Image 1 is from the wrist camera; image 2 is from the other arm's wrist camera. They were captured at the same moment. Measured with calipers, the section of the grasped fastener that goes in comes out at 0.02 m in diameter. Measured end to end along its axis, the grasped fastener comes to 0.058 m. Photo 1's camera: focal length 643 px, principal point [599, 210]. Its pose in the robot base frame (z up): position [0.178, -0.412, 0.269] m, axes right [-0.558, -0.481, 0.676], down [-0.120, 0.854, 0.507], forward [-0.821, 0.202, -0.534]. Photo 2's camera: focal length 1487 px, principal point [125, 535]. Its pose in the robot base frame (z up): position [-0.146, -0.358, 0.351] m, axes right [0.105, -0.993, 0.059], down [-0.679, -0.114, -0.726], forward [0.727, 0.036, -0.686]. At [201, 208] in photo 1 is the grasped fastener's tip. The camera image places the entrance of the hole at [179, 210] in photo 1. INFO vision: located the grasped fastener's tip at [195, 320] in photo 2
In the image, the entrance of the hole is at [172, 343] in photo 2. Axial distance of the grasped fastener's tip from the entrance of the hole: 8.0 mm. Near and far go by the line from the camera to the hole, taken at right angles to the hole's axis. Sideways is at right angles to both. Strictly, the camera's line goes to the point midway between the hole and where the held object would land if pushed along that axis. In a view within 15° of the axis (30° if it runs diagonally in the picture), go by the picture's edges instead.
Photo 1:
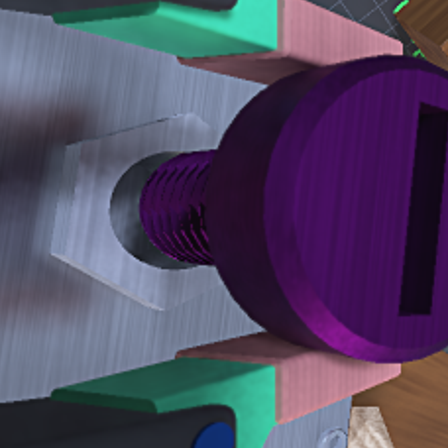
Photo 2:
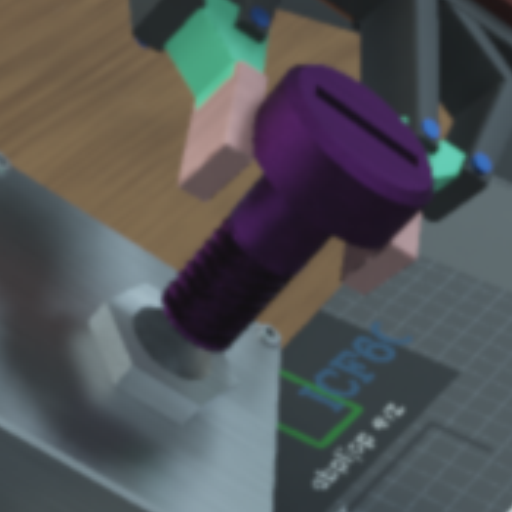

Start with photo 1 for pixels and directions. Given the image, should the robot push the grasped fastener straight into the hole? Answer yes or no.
Yes. It's lined up and straight, so guide it straight in.
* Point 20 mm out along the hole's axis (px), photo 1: [236, 211]
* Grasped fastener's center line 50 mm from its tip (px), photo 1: [385, 209]
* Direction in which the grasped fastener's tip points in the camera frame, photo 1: [-0.83, 0.00, 0.56]
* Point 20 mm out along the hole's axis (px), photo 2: [226, 282]
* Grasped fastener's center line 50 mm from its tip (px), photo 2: [342, 155]
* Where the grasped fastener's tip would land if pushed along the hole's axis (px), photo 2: [174, 343]
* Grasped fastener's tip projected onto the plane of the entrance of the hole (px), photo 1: [179, 208]
